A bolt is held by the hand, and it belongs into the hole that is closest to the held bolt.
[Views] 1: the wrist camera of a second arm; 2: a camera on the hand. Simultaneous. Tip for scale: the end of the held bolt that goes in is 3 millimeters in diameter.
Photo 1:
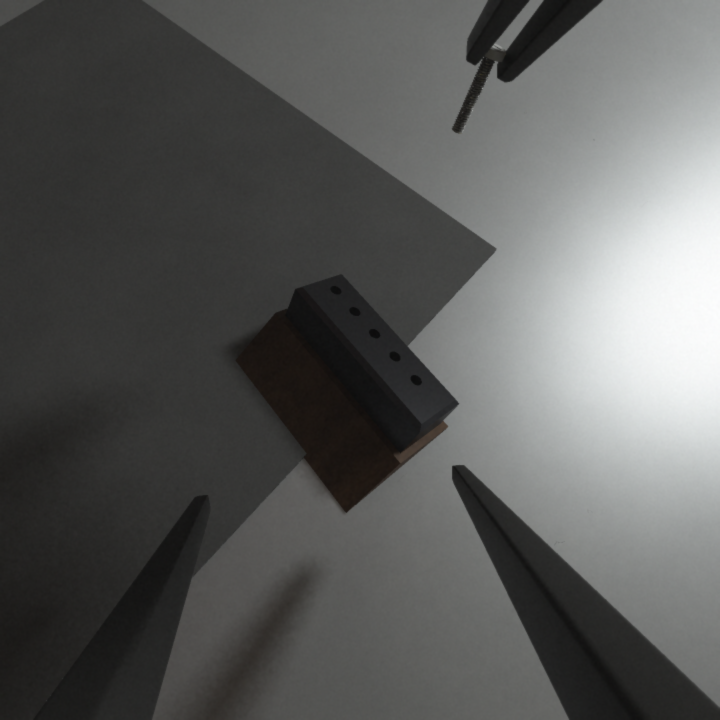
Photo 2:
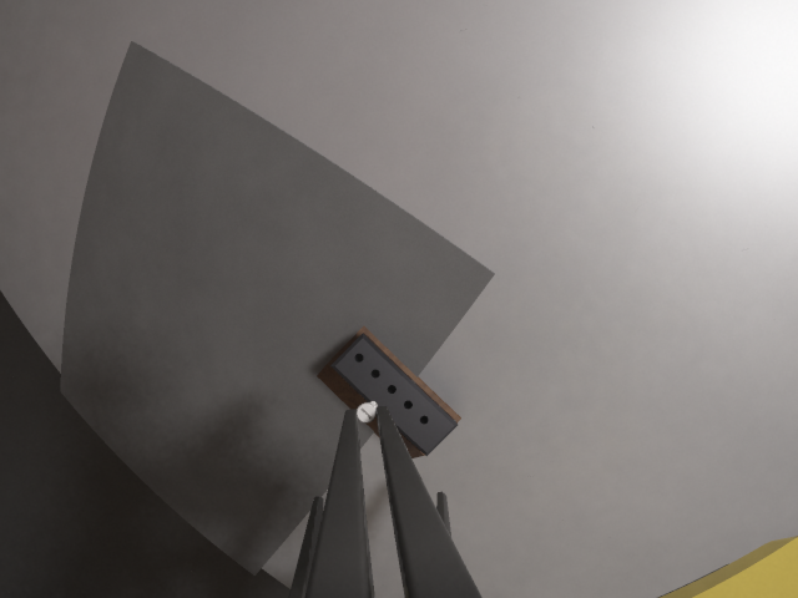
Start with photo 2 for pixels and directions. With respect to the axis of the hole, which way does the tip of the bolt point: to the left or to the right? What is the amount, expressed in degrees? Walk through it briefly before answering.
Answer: Tip at (372, 405)
10 mm back along its center line: (369, 409)
If it were straight, that would be at (371, 410)
The difference has a component of 2.4 px to the left
At about 3.26 px/mm, that's 2.4 / 3.26 = 0.7 mm
Its tail end leans asin(0.7 / 10) = 4° that way, so its tip points to the right
Answer: 4° right
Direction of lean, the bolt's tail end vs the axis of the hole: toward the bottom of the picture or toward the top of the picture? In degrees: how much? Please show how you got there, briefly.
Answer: Tip at (372, 405)
10 mm back along its center line: (369, 409)
If it were straight, that would be at (371, 410)
The difference has a component of 1.4 px toward the top of the picture
At about 3.17 px/mm, that's 1.4 / 3.17 = 0.4 mm
Its tail end leans asin(0.4 / 10) = 2° that way, so its tip points toward the bottom of the picture
Answer: 2° up
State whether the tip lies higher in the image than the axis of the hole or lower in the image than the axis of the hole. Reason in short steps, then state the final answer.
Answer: Tip at (372, 405), hole at (375, 373)
Gap along the axis ≈ 69.9 mm
Pushed straight in, it lands at (376, 380)
Its miss has a component of 6.7 px toward the bottom of the picture
Scale that way ≈ 2.05 px/mm
Offset = 6.7 / 2.05 = 3.3 mm
Answer: lower
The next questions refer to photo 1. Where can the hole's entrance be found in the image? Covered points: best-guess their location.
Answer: (354, 311)
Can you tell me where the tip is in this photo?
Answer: (456, 131)
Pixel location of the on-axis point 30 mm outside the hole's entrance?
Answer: (389, 246)
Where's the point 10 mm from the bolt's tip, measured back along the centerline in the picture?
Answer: (475, 88)
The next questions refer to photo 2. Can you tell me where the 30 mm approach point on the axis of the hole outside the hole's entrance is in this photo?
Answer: (374, 381)
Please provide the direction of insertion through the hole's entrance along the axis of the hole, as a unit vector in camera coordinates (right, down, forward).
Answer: [-0.03, 0.06, 1.00]
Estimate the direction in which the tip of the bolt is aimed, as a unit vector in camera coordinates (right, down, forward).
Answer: [0.04, 0.11, 0.99]
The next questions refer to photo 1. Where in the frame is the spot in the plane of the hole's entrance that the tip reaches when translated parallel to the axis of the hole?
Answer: (355, 318)
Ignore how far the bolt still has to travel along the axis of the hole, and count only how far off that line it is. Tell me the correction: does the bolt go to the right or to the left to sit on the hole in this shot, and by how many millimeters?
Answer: To the left, 1.3 millimeters
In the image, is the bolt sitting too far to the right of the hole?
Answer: Yes
